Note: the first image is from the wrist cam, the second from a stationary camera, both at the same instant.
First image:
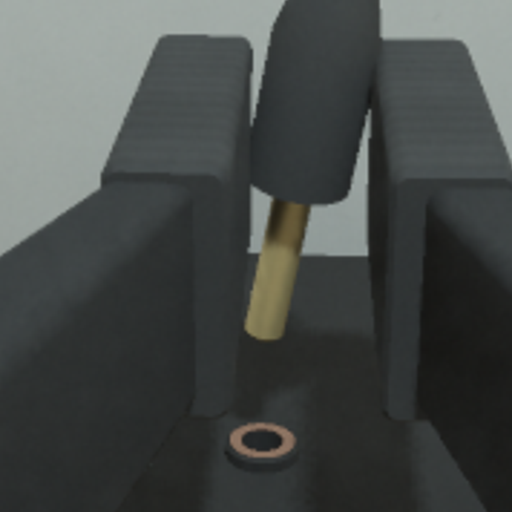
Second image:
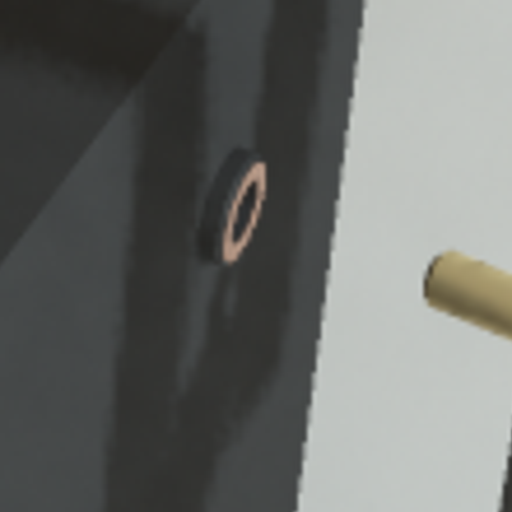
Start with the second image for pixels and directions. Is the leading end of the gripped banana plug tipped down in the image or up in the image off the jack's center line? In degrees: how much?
3 deg up
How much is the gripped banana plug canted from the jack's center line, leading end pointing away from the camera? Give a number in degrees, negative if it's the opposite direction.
9
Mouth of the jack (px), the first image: (262, 440)
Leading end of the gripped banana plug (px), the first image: (263, 334)
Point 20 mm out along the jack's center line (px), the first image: (266, 274)
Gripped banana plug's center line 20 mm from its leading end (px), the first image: (300, 161)
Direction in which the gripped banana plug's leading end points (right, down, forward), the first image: [-0.20, 0.95, 0.23]
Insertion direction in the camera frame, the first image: [-0.04, 0.98, 0.18]
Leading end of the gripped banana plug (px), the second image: (433, 274)
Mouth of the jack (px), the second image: (244, 211)
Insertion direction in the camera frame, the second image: [-0.90, -0.29, 0.33]
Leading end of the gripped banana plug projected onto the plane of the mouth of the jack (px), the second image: (245, 209)
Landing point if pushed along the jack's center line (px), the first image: (260, 440)
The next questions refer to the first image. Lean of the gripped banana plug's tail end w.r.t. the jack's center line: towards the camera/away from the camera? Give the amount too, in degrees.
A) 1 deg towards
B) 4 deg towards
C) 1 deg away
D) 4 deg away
B
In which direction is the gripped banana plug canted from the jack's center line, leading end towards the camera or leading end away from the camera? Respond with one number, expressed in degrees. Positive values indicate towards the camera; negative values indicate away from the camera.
-4
